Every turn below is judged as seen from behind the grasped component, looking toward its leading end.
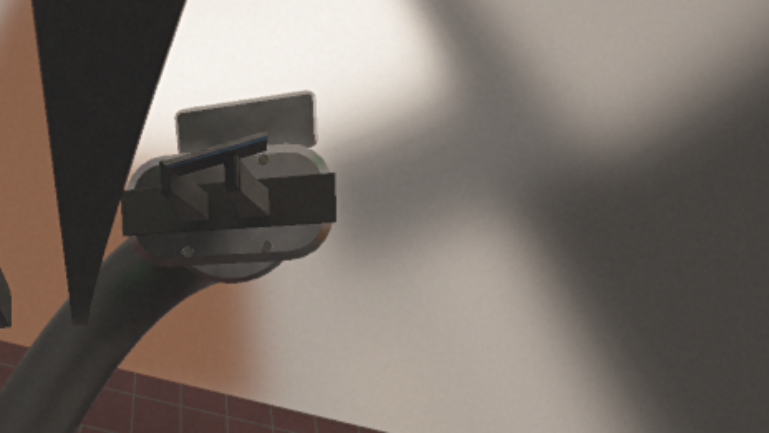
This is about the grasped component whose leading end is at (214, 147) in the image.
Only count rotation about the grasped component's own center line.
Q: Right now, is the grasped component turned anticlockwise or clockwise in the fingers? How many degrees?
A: clockwise, 11.1°
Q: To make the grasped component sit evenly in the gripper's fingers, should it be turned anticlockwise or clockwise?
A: anticlockwise
